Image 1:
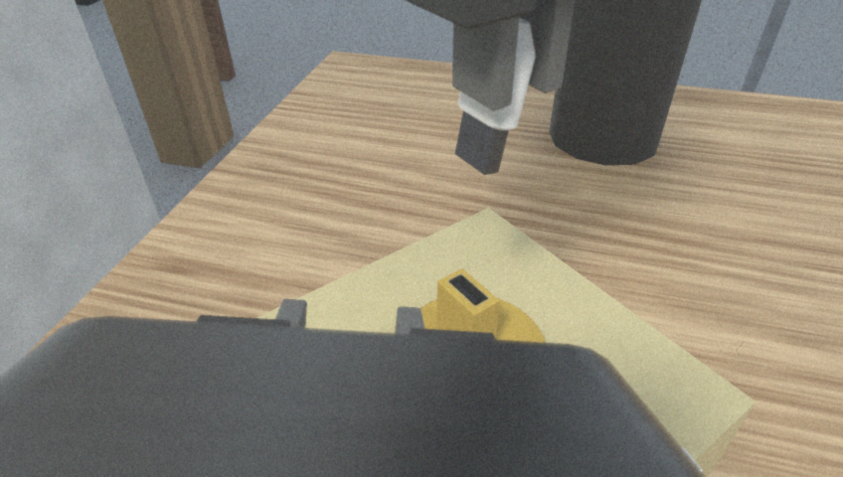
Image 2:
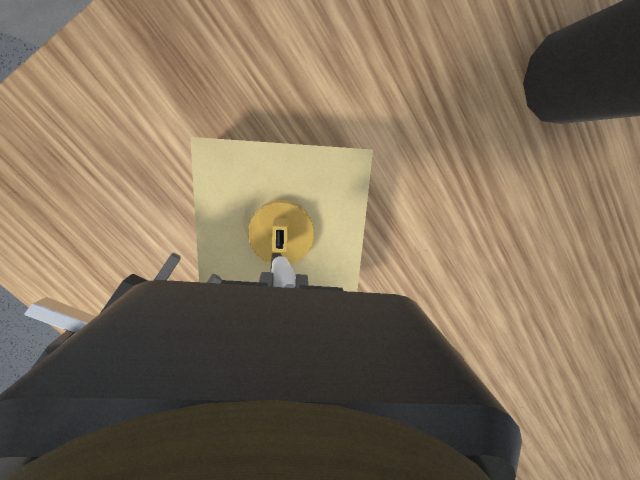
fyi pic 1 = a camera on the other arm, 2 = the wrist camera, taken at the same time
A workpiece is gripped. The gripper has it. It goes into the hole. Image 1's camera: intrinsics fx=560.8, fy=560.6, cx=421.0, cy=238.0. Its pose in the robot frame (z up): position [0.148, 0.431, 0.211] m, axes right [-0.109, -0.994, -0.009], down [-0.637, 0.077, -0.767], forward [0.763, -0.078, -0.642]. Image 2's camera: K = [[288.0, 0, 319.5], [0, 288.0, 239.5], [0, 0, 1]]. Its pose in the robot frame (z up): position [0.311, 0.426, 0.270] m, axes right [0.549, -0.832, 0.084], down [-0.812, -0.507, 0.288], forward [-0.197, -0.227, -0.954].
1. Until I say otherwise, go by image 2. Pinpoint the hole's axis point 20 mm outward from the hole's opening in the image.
[278, 249]
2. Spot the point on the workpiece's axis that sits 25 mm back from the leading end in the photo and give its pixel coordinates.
[284, 286]
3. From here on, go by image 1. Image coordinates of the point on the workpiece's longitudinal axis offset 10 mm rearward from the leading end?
[484, 124]
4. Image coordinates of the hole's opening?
[468, 289]
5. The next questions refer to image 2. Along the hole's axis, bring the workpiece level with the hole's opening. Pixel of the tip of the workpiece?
[279, 239]
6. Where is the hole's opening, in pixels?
[279, 239]
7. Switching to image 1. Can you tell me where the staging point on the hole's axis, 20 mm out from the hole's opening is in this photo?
[471, 236]
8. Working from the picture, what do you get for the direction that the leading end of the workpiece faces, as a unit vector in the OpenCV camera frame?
[-0.15, 0.84, 0.53]
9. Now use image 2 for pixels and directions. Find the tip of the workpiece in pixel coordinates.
[275, 264]
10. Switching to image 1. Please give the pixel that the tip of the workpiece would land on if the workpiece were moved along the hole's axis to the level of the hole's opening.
[468, 289]
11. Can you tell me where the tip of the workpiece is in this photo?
[475, 163]
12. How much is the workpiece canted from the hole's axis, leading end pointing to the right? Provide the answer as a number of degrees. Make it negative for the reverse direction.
-8.3
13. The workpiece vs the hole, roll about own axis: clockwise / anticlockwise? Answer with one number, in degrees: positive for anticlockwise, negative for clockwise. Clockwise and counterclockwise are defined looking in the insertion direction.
-2.5
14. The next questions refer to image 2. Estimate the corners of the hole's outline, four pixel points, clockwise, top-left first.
[275, 229], [284, 229], [283, 248], [275, 248]
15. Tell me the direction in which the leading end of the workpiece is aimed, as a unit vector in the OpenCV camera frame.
[-0.29, -0.28, 0.92]
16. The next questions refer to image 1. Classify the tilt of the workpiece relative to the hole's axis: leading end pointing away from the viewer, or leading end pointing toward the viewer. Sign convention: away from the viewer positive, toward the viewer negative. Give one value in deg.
-8.5
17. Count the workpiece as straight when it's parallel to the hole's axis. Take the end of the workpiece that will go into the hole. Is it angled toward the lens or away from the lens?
Toward the lens
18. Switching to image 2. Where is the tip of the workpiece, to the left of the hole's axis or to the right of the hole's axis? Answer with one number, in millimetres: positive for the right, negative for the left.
0
